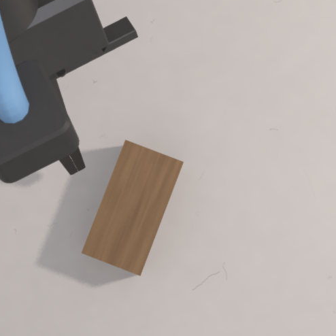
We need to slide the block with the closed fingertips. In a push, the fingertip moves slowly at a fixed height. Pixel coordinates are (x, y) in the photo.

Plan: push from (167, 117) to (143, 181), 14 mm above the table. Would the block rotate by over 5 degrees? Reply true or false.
false
